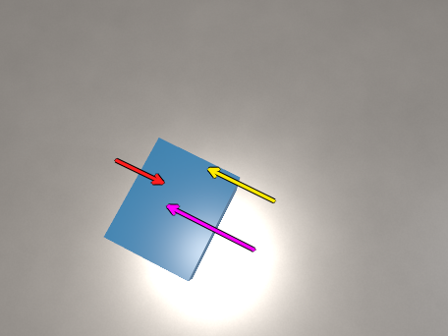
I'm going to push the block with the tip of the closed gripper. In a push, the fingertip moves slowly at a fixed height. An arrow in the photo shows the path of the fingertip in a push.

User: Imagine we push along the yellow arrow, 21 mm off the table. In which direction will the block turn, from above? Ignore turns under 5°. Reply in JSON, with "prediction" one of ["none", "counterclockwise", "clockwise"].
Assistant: {"prediction": "counterclockwise"}
